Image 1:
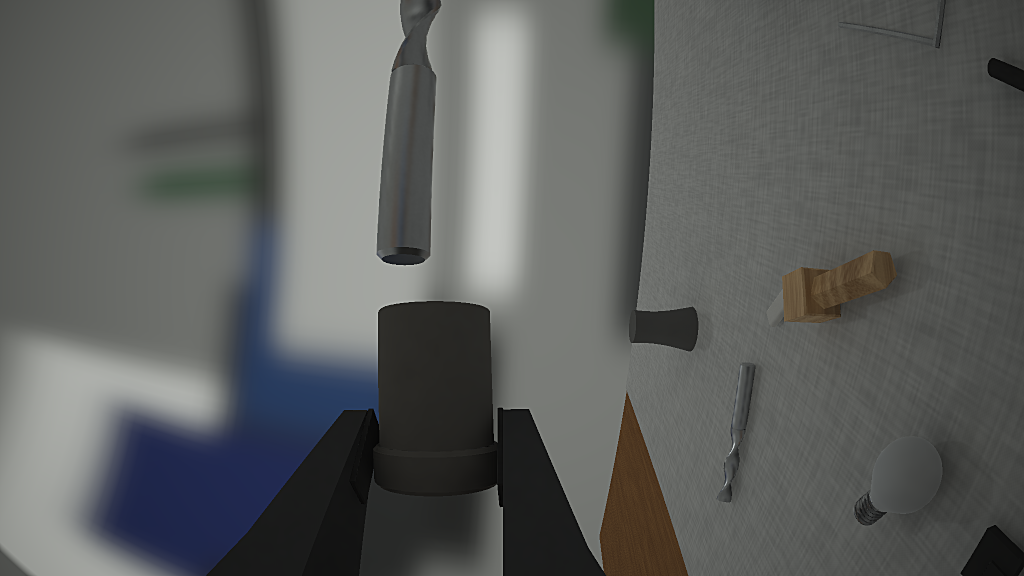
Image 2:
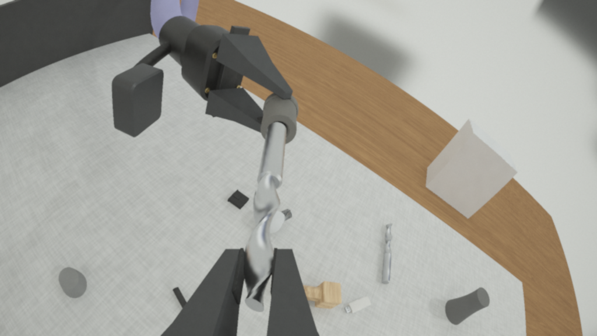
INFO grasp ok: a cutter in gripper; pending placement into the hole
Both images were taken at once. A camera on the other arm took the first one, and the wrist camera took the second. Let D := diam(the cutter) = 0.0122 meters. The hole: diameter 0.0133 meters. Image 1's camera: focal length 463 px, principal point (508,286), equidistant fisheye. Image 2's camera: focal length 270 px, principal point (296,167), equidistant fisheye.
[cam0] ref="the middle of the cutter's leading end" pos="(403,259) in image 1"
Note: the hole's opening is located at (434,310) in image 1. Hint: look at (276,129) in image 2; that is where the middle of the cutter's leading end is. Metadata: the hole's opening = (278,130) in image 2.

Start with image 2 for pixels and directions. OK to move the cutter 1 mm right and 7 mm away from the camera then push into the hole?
Yes. It's already straight, so go ahead.
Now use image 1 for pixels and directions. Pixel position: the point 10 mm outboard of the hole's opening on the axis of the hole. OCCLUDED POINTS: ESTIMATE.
(434,266)
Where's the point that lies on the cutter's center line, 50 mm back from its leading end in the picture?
(413,75)
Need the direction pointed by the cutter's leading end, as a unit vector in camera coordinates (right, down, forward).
[0.03, 0.98, -0.20]
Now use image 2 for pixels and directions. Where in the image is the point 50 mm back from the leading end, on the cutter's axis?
(269,182)
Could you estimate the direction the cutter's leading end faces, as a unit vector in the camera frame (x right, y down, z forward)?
[0.01, -0.61, 0.79]
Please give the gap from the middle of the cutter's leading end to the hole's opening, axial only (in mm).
11 mm
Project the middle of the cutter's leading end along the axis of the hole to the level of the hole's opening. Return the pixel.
(277,121)
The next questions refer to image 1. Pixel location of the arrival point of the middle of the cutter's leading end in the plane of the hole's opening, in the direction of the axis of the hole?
(402,310)
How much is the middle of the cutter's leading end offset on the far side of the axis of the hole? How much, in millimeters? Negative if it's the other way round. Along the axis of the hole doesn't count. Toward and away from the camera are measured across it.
-1
